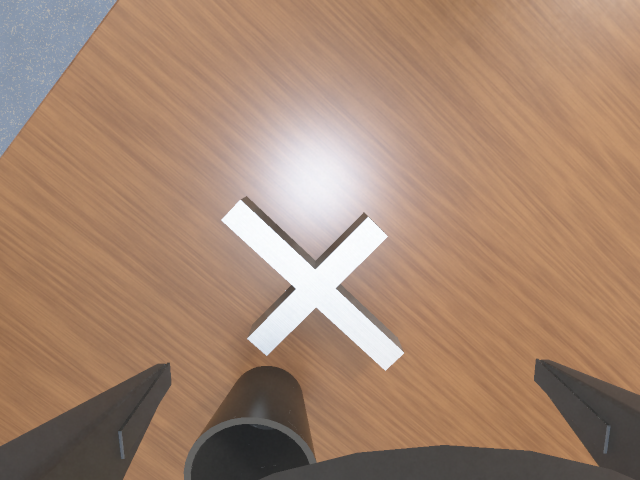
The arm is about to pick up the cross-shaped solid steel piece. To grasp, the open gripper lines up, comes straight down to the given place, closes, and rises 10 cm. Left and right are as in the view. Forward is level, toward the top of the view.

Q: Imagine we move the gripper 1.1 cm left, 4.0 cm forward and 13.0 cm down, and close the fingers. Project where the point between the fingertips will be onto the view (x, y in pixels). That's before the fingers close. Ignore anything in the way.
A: [316, 196]

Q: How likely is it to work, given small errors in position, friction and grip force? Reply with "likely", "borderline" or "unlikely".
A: unlikely
